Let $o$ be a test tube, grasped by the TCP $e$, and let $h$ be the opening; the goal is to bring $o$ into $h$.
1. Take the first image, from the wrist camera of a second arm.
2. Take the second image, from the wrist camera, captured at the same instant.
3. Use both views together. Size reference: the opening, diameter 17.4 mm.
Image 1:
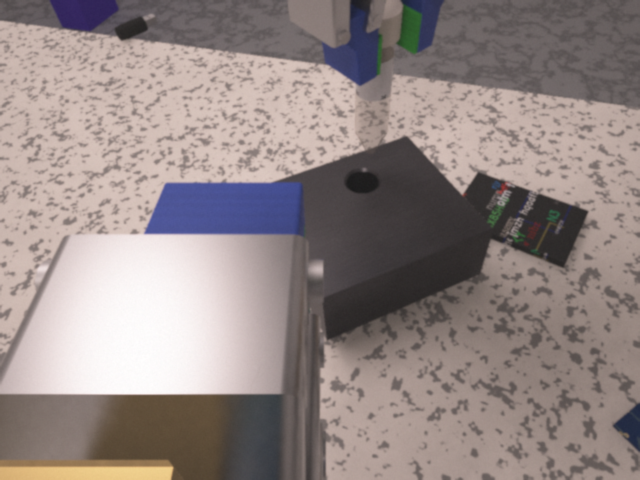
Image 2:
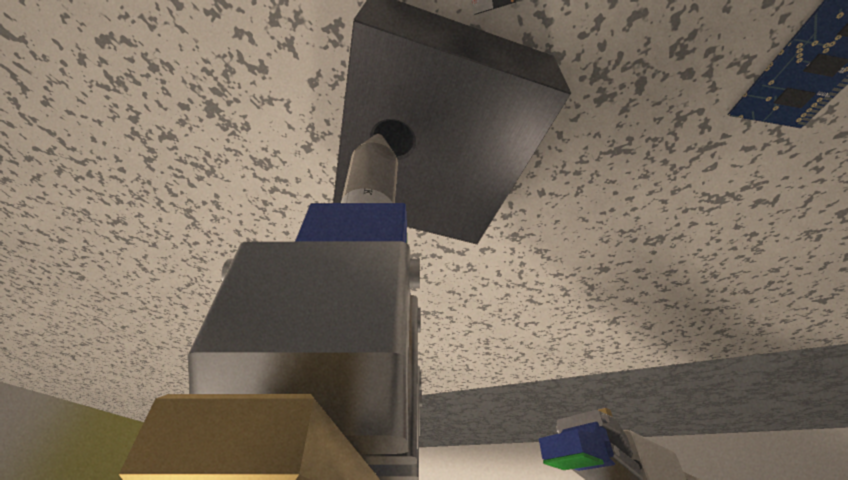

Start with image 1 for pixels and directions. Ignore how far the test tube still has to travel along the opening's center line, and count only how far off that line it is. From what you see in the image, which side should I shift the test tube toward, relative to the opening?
The left
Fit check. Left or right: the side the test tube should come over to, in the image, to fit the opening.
Left
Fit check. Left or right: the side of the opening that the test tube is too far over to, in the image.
Right
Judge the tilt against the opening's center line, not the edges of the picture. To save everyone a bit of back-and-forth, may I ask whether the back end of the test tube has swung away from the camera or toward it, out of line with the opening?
Toward
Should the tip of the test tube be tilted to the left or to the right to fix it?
The tip should be tilted to the right.
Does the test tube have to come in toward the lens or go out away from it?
in
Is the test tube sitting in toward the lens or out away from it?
out
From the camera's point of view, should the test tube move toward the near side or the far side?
Toward the near side.
